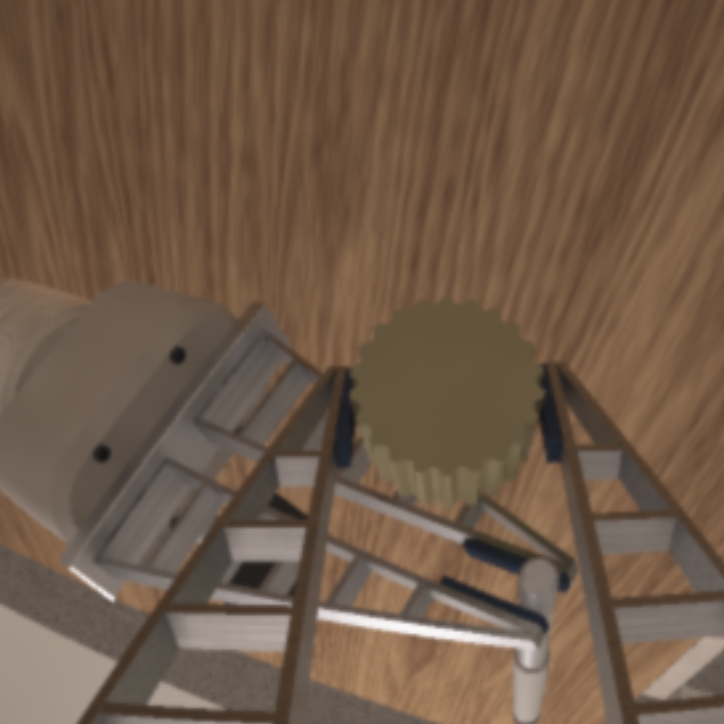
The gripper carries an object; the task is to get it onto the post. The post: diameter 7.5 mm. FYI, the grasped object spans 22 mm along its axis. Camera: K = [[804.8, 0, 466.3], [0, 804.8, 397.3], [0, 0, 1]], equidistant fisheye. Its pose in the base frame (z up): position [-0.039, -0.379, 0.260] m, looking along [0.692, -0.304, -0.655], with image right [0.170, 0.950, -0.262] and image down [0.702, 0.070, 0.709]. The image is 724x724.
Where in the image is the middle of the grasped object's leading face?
(447, 425)
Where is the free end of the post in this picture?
(539, 574)
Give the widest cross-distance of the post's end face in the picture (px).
32
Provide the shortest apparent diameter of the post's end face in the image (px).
30
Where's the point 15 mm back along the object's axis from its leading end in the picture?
(447, 396)
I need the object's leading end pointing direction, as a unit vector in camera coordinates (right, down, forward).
[-0.01, 0.38, 0.93]
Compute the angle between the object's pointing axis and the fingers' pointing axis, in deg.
56
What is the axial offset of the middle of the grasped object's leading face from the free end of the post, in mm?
7
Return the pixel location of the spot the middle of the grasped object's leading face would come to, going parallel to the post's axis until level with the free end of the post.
(450, 442)
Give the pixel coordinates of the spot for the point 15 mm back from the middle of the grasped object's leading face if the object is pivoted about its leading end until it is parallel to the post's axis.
(441, 385)
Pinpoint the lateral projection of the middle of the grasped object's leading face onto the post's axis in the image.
(540, 562)
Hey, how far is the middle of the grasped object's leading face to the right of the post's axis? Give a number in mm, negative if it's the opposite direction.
-15
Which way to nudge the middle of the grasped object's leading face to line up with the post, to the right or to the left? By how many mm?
15 mm right
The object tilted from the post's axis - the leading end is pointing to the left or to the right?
Left
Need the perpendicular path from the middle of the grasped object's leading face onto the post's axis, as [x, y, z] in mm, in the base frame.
[8.9, 22.4, 22.7]
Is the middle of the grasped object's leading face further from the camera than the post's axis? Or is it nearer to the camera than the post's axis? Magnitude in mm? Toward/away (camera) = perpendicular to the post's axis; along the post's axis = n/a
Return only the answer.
29 mm further
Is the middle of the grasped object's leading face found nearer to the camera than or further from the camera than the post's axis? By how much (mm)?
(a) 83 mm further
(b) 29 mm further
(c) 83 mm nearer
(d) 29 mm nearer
b
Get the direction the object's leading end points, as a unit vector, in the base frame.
[0.90, -0.27, -0.33]
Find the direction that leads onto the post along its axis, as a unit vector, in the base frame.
[0.96, -0.17, -0.21]
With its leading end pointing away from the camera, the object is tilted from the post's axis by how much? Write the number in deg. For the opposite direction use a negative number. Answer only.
+9
